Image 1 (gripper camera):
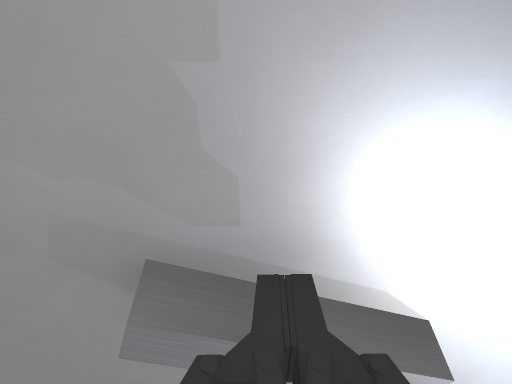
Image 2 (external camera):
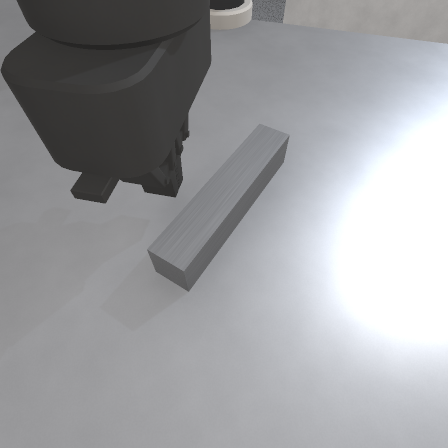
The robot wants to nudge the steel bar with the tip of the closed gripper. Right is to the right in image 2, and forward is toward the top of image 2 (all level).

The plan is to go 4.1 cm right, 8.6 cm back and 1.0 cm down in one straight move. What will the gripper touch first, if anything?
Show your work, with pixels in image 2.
Path of the gripper's tip: (164, 185) to (221, 307)
Height above the table: 2.4 cm to 1.4 cm
After 1.6 cm, a finger hits the steel bar at (182, 211).
Answer: The steel bar
